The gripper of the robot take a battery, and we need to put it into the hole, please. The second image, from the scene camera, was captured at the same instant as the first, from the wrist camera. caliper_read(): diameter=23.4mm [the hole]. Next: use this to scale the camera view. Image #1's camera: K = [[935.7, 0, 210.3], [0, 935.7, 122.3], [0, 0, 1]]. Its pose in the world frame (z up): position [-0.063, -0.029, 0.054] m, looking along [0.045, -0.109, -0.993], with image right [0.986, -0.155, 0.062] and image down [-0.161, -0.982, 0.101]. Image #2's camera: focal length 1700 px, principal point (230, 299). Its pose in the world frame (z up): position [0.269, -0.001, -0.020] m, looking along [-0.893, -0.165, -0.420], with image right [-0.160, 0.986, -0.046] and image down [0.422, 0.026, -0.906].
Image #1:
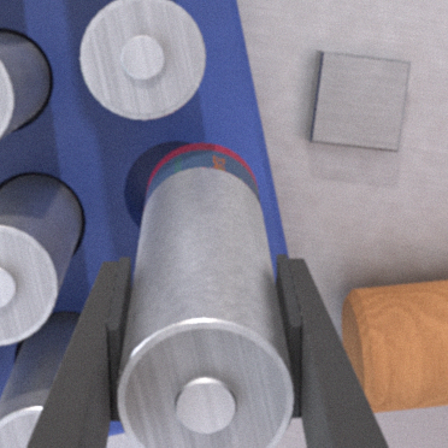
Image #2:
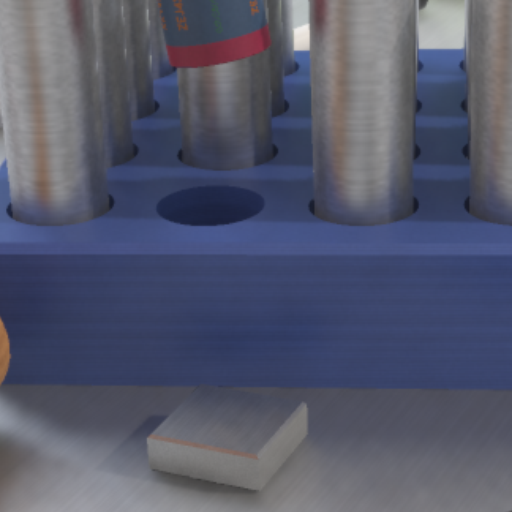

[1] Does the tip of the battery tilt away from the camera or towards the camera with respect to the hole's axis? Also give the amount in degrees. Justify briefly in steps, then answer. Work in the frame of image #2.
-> If it were straight, the battery would be seen about 73° from end-on
It's seen about 79° from end-on
Its rear end leans 79 - 73 = 6° away from the camera, so its tip points towards the camera
=> towards, 6°
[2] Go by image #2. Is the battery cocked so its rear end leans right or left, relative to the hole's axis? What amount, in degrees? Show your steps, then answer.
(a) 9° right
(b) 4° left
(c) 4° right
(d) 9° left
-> Tip at (220, 55)
10 mm back along its center line: (211, 6)
If it were straight, that would be at (218, 6)
The difference has a component of 7.3 px left
At about 4.99 px/mm, that's 7.3 / 4.99 = 1.5 mm
Its rear end leans asin(1.5 / 10) = 9° that way, so its tip points right
=> d
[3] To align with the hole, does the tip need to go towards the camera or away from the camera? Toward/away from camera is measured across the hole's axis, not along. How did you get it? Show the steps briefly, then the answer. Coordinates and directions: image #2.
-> Tip at (220, 55), hole at (210, 205)
Gap along the axis ≈ 34.8 mm
Pushed straight in, it lands at (228, 214)
Its miss has a component of 10.1 px towards the camera
Scale that way ≈ 1.75 px/mm
Offset = 10.1 / 1.75 = 5.8 mm
=> away
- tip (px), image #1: (202, 195)
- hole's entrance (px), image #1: (176, 192)
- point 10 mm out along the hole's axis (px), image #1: (177, 200)
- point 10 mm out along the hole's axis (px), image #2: (208, 161)
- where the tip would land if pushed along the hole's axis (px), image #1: (194, 168)
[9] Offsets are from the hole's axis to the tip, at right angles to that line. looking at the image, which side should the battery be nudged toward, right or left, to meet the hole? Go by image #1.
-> left
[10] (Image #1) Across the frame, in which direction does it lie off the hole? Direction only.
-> right
